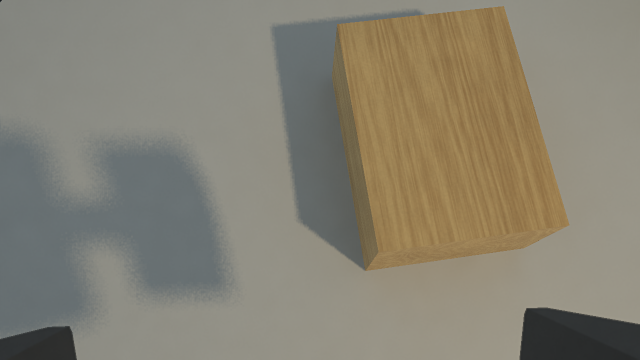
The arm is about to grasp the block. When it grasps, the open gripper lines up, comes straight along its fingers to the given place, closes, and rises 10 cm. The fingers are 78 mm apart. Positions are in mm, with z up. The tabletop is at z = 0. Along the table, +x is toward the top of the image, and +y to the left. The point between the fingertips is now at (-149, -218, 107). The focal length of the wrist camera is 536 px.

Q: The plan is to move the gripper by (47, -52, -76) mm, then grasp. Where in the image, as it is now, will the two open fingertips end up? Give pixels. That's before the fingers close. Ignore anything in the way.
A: (344, 212) and (570, 205)

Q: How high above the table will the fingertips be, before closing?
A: 31 mm

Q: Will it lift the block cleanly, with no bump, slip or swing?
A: Yes
